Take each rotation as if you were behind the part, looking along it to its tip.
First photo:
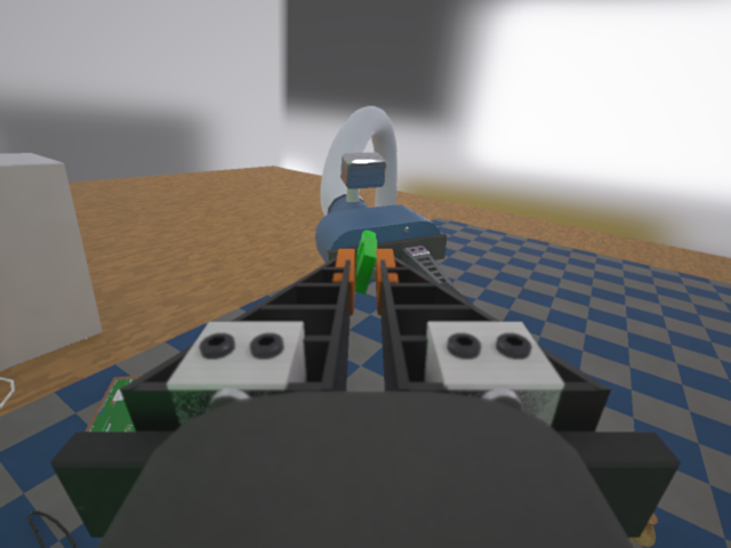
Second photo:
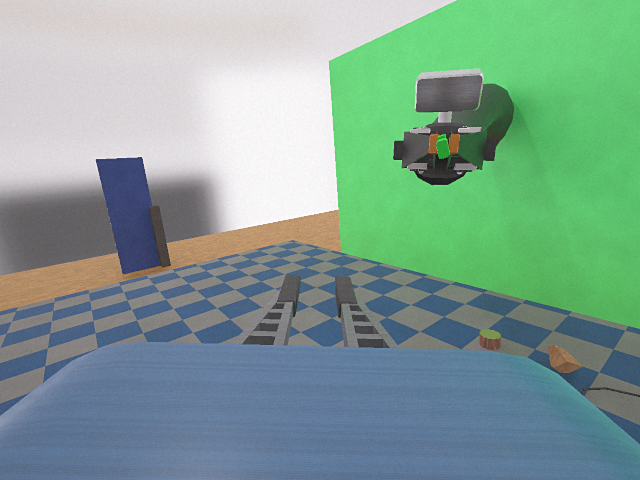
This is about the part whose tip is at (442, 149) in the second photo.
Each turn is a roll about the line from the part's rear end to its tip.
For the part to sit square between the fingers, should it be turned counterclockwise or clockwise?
counterclockwise
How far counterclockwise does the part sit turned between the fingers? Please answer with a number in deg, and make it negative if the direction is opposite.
-16
